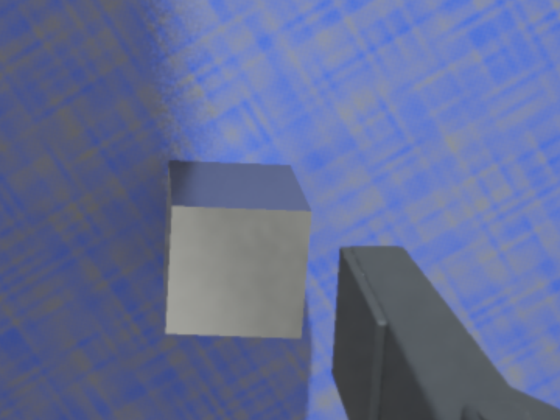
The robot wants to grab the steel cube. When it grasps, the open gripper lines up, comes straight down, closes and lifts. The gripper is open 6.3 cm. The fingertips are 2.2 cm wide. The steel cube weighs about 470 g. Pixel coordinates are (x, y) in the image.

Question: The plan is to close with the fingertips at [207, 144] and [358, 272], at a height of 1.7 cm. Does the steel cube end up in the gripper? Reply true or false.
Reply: false
